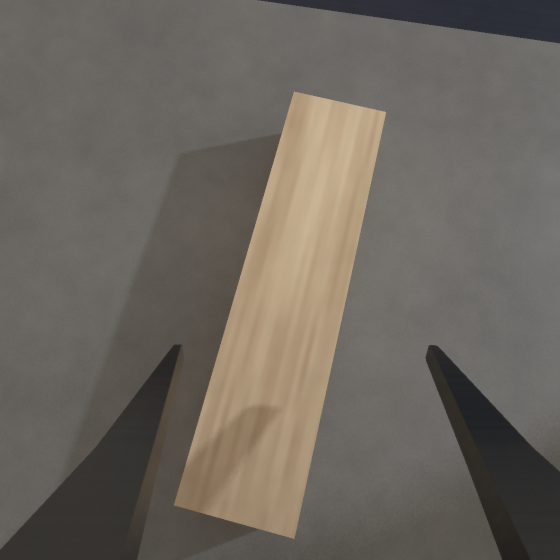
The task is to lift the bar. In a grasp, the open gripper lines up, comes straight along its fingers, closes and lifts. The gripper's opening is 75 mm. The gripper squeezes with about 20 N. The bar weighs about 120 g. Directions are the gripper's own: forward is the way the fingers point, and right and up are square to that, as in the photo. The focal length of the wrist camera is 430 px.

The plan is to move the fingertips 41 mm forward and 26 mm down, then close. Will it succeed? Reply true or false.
true

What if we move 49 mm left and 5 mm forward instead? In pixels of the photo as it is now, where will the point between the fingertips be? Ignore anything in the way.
[148, 340]

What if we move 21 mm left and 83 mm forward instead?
[250, 227]
